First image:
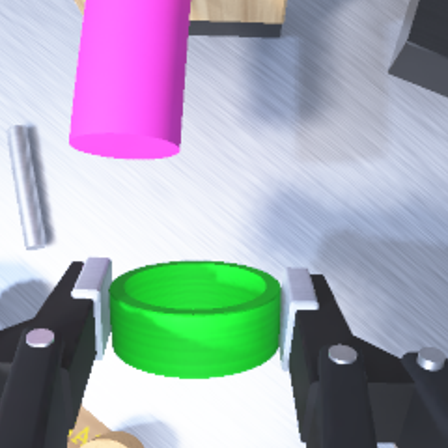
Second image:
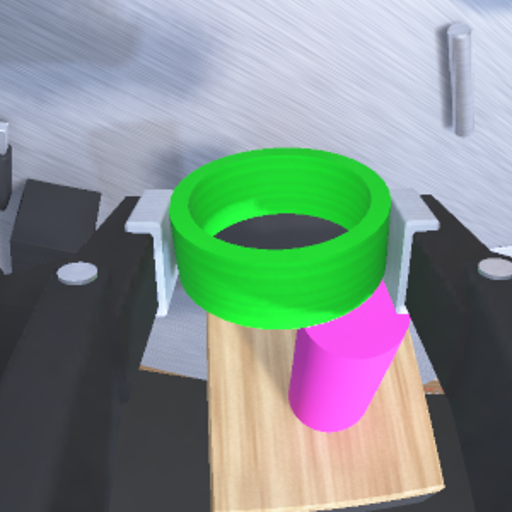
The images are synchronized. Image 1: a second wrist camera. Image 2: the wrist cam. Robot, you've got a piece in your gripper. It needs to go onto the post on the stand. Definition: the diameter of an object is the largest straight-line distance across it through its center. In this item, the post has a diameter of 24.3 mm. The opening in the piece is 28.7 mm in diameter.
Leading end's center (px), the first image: (195, 284)
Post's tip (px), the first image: (124, 147)
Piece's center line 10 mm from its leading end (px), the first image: (195, 329)
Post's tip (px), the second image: (356, 308)
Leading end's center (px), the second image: (281, 258)
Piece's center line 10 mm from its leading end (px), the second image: (280, 209)
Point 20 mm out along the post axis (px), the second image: (370, 258)
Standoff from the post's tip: 29 mm
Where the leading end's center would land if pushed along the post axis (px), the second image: (277, 333)
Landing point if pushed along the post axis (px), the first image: (202, 145)
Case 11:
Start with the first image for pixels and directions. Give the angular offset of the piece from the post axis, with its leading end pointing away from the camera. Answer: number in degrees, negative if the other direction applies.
-18.9
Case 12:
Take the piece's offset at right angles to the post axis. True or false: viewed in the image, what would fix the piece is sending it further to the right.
False
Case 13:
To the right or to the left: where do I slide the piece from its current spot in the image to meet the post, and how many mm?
To the left, 17 mm
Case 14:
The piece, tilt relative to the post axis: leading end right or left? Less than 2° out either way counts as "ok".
Left
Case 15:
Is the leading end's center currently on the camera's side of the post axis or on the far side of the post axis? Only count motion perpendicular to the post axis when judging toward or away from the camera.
Camera's side
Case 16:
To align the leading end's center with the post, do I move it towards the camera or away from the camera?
Away
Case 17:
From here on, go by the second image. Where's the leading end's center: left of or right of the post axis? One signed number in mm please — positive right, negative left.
-15
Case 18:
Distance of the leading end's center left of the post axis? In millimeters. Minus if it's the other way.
15
